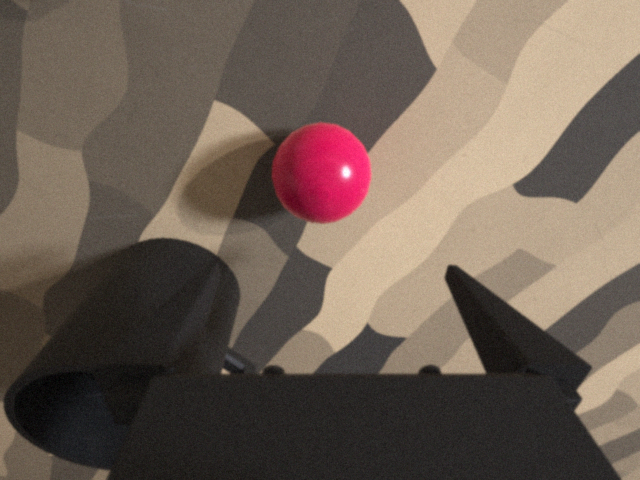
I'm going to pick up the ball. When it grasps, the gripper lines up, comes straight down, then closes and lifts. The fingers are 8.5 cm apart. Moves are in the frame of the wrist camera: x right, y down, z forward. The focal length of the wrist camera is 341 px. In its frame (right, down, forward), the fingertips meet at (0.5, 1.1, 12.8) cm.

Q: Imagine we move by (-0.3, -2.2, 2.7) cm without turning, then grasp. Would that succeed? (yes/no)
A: no

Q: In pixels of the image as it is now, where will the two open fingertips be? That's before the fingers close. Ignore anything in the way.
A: (230, 214) and (416, 216)

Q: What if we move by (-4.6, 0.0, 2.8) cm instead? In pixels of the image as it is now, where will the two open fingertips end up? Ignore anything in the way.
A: (135, 263) and (322, 265)

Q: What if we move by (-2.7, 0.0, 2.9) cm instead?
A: (178, 264) and (364, 266)

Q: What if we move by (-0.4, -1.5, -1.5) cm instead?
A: (191, 226) and (449, 229)
